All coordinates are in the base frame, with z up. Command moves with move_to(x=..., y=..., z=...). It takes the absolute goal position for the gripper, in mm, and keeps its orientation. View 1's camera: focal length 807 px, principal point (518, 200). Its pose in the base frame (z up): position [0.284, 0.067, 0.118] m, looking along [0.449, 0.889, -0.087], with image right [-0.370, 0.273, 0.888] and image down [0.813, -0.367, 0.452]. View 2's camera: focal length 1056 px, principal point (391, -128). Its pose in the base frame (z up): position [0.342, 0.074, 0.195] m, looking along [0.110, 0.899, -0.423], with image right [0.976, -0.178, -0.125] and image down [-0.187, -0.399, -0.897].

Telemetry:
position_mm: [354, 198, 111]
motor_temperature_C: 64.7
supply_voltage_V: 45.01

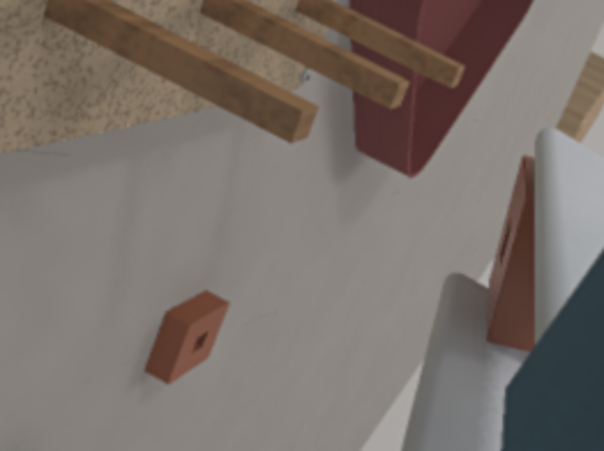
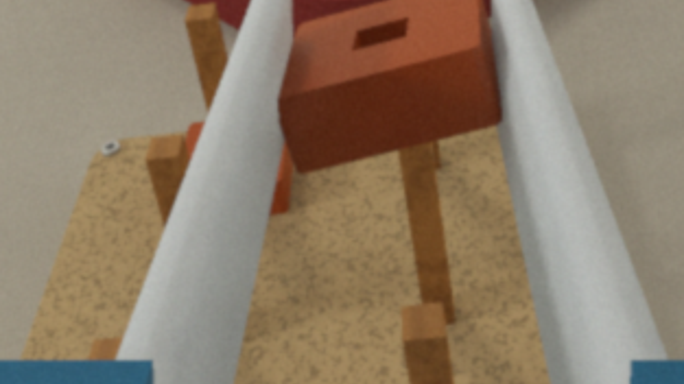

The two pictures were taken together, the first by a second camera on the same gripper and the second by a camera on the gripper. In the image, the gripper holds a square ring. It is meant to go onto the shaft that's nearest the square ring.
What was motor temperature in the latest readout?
64.7 C
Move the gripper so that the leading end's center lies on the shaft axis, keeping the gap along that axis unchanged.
move_to(x=352, y=200, z=111)
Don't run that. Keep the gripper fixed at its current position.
move_to(x=354, y=198, z=111)
